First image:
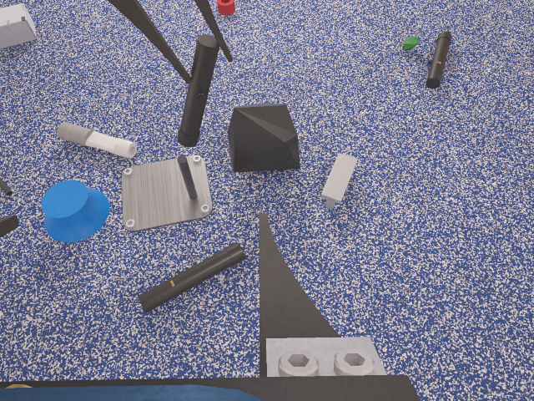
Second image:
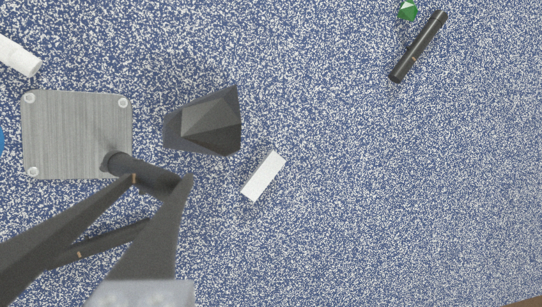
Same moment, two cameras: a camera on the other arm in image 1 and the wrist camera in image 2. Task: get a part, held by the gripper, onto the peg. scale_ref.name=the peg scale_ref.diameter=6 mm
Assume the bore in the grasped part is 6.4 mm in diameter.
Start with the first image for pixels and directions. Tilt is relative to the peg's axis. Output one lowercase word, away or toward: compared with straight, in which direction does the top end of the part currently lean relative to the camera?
away

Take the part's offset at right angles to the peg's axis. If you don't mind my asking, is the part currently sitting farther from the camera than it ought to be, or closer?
farther

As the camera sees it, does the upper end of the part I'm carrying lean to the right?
Yes

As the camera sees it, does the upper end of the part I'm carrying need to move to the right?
No

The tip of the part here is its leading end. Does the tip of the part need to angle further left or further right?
Further right

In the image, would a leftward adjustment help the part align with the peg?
Yes

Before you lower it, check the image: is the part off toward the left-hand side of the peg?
No

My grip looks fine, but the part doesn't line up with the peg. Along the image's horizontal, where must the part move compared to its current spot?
To the left of it.
